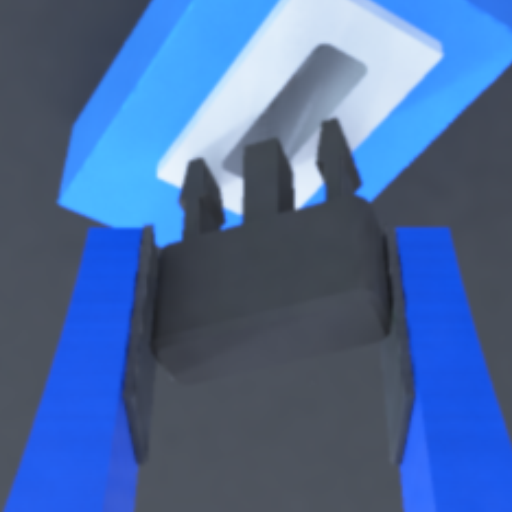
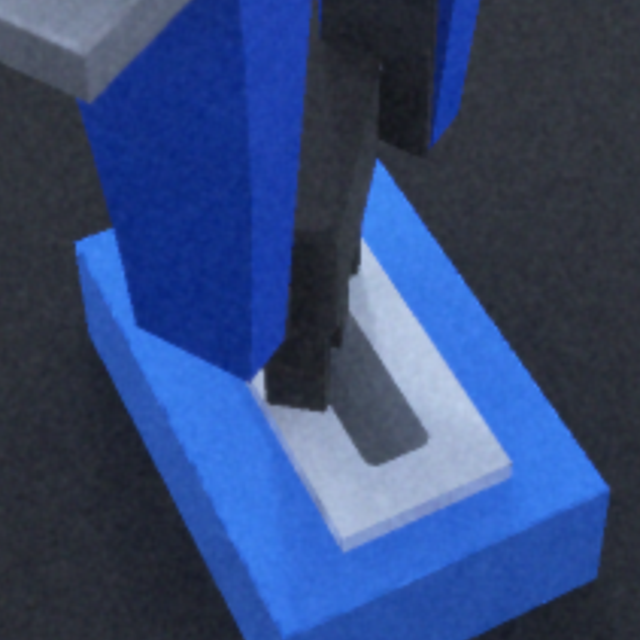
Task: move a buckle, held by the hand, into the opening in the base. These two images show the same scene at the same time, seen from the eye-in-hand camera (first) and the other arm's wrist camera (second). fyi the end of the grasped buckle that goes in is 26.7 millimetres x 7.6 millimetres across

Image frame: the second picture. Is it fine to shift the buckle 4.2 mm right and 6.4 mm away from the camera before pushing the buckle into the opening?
No. That move goes the wrong way. Twist the buckle 37° counterclockwise, as seen from its tail end. Shift the buckle 4.2 mm right and 6.4 mm toward the camera. Then guide it straight in.
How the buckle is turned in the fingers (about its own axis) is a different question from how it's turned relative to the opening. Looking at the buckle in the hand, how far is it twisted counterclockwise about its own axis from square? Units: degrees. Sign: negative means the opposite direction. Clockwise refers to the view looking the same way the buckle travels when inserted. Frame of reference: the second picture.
21
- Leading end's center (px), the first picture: (269,157)
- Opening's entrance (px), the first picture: (291,120)
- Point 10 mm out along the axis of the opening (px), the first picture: (291,166)
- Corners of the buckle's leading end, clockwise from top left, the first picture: (186,161), (337,116), (352,154), (206,195)
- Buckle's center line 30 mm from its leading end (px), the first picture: (269,308)
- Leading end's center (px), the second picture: (314,329)
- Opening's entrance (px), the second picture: (349,371)
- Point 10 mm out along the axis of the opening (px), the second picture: (348,320)
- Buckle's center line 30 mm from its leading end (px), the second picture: (314,168)
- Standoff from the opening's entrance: 0.4 mm
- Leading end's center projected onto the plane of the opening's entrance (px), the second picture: (314,331)
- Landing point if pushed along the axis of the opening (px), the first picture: (269,155)
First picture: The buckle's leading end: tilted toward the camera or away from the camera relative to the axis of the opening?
Away
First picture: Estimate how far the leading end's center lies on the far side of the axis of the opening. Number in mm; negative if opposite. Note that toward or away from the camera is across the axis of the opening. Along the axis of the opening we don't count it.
6.9
